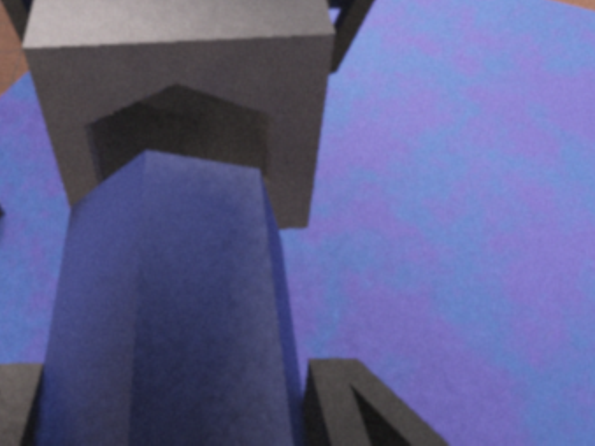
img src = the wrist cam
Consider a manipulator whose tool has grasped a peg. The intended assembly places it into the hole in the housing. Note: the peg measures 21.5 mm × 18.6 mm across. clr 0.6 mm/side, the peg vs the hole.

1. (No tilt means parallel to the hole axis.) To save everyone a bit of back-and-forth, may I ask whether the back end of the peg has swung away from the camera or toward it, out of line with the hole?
Toward
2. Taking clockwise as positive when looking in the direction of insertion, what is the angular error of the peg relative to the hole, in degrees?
-13°
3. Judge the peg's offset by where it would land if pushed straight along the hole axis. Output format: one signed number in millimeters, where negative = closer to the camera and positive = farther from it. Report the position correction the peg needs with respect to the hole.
3.7
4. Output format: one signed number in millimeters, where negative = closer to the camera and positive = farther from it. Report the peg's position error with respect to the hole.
-3.7
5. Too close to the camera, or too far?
Too close.
